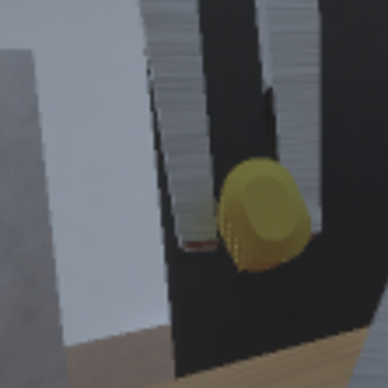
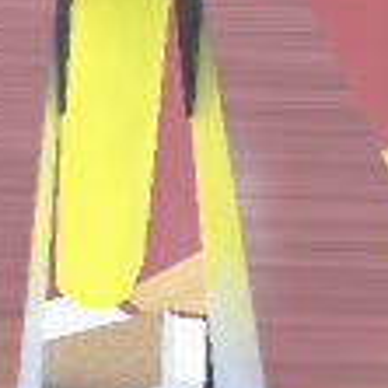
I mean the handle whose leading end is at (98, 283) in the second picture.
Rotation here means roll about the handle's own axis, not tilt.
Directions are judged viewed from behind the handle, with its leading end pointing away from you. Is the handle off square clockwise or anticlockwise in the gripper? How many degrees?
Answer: Clockwise, 19°
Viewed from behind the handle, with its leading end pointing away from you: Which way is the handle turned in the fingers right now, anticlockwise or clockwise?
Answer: Clockwise
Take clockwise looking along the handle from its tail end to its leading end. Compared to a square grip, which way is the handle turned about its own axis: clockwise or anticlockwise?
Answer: Clockwise
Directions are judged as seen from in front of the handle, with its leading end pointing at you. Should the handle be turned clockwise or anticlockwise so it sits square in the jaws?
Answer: Clockwise
